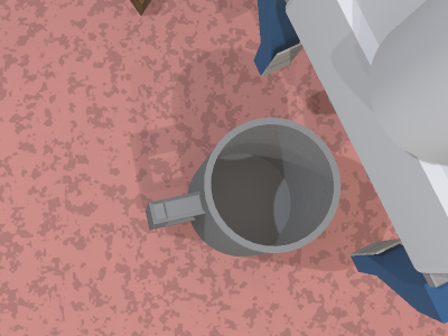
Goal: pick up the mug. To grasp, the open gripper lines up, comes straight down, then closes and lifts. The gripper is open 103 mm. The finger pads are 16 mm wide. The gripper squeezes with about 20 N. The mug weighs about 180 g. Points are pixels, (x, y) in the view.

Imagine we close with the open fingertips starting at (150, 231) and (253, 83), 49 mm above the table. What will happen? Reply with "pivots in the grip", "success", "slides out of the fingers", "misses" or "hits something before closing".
success
